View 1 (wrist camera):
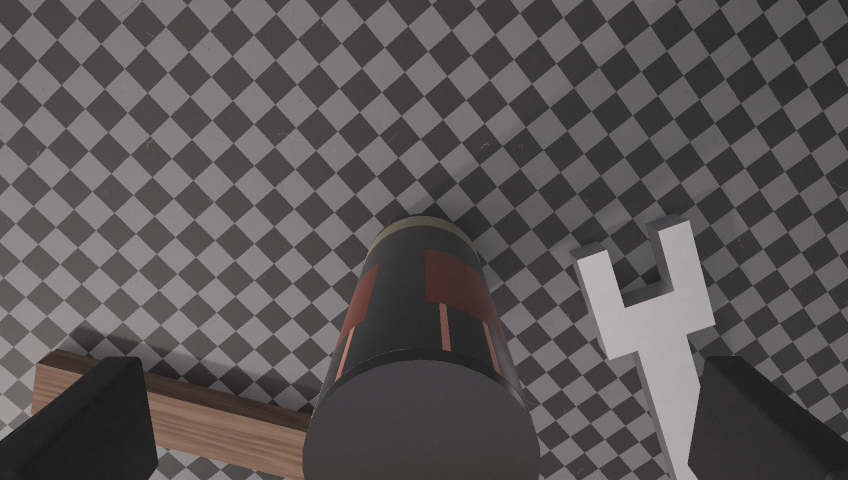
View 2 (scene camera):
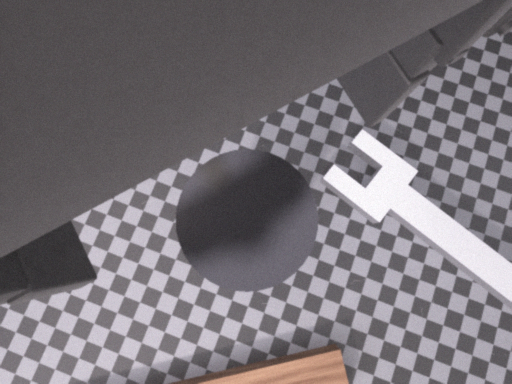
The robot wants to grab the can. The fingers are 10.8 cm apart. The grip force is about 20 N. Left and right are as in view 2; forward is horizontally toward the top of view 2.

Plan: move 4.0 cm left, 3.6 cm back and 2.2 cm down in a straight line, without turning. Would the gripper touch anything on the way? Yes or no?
Yes
